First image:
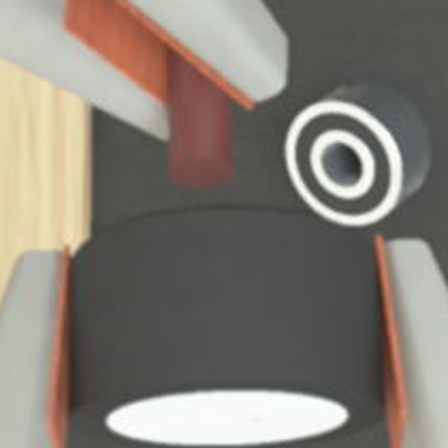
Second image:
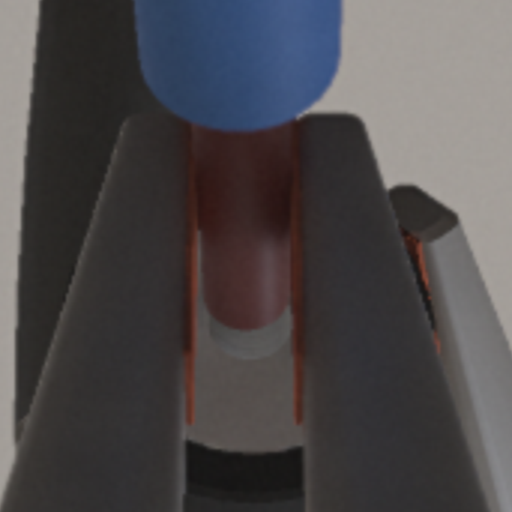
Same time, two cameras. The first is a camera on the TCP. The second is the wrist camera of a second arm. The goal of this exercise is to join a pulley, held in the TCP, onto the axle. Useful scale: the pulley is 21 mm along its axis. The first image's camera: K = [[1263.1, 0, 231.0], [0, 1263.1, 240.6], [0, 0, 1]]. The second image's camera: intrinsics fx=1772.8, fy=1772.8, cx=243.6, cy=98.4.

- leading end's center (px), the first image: (223, 259)

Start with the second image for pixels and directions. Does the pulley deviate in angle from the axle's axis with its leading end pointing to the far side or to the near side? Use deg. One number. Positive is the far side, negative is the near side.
-3

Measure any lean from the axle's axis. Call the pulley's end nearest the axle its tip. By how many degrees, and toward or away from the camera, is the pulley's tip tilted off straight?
3 degrees, toward the camera.
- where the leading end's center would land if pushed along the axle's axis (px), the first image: (219, 182)
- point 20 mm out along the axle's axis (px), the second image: (248, 391)

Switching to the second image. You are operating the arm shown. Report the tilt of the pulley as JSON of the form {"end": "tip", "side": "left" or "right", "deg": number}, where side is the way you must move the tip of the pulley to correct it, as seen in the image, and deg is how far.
{"end": "tip", "side": "left", "deg": 4}

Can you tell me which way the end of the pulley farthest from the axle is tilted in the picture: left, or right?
Left
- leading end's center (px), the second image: (249, 320)
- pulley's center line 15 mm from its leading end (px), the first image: (226, 372)
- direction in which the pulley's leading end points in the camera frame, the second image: [0.06, -0.56, -0.82]

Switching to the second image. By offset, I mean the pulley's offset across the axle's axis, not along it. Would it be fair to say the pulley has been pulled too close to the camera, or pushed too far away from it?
pushed

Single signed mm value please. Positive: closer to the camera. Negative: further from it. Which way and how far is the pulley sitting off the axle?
-3.5
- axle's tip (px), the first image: (201, 173)
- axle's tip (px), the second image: (246, 292)
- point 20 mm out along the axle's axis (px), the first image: (208, 314)
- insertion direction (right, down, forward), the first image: [-0.05, -0.90, 0.43]
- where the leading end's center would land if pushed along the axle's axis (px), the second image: (248, 261)
